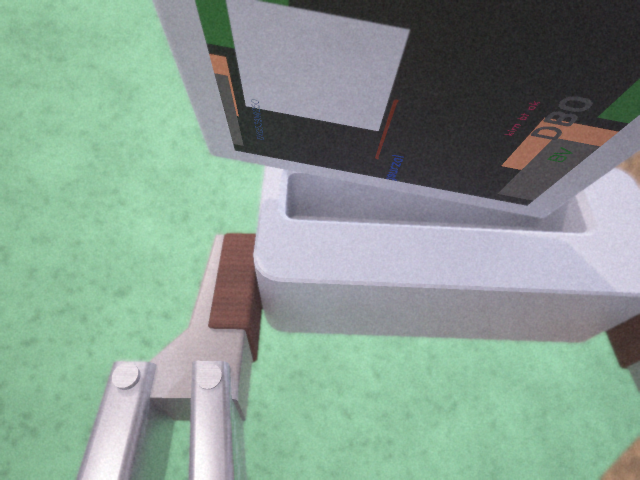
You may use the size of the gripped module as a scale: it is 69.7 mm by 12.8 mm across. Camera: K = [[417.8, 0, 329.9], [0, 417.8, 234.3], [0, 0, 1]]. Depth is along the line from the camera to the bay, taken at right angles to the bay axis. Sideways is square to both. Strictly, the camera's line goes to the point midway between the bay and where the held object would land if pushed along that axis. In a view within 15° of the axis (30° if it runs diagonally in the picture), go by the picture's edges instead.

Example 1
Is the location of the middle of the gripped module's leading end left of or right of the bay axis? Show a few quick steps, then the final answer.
Leading end at (380, 162), bay at (437, 198)
Gap along the axis ≈ 11.4 mm
Pushed straight in, it lands at (372, 195)
Its miss has a component of 62.3 px left
Scale that way ≈ 4.35 px/mm
Offset = 62.3 / 4.35 = 14.3 mm
Answer: left
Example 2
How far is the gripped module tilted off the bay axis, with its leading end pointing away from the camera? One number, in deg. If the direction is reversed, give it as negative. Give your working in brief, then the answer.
If it were straight, the gripped module would be seen about 43° from end-on
It's seen about 32° from end-on
Its rear end leans 43 - 32 = 11° towards the camera, so its leading end points away from the camera
Answer: 11
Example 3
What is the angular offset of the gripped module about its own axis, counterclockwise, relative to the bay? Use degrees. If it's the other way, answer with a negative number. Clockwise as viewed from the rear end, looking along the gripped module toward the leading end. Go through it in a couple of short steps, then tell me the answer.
Across its leading end, its midline runs from (221, 132) to (539, 192)
Matched to the bay, that would run from (216, 152) to (537, 172)
So it's rolled about 8° clockwise
Answer: -8
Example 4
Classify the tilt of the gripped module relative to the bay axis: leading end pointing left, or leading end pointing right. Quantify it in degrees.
left, 4 deg
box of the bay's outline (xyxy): [283, 168, 593, 230]
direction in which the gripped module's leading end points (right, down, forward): [-0.07, 0.35, 0.93]
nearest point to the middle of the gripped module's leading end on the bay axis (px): (453, 166)
